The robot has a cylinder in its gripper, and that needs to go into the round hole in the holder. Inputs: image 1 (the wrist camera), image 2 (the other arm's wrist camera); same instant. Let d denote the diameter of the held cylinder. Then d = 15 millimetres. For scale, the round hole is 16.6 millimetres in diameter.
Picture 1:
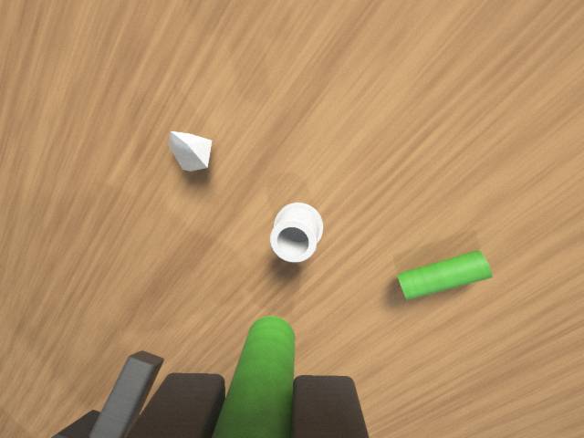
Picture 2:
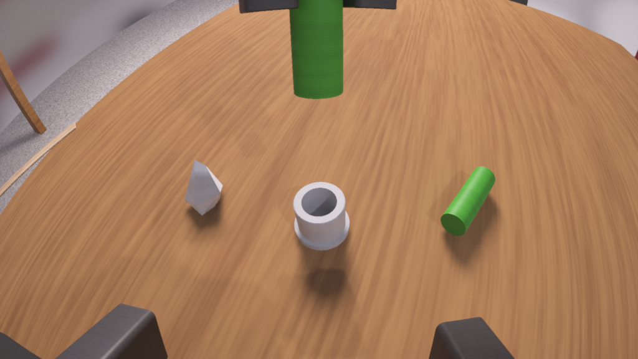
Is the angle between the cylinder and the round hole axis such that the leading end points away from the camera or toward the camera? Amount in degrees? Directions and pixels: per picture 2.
Toward, 15°
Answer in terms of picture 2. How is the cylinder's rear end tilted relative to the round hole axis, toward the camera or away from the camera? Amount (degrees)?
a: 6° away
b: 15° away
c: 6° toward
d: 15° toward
b
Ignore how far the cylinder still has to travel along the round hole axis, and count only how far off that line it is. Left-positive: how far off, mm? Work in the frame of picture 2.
-4.1 mm
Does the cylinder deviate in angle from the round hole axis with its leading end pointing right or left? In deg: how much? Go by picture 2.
Left, 4°
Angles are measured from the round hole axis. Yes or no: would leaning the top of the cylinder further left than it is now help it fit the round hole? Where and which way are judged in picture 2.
yes
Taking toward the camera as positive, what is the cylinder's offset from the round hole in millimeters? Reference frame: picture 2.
3.5 mm
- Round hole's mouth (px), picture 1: (292, 241)
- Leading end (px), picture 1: (271, 338)
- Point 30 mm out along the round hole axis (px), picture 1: (280, 273)
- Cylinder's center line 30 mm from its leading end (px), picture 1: (256, 420)
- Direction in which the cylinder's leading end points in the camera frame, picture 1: [0.03, -0.13, 0.99]
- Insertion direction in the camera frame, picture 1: [0.17, -0.36, 0.92]
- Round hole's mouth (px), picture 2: (319, 201)
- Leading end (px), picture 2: (318, 91)
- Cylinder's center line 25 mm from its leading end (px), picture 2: (316, 9)
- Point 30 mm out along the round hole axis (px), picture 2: (313, 154)
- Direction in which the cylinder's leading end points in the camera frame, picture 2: [0.03, 0.83, 0.56]
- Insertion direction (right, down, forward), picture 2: [0.08, 0.65, 0.76]
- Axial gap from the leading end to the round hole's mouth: 60.0 mm
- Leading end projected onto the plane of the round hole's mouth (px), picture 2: (328, 206)
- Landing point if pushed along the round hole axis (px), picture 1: (298, 250)
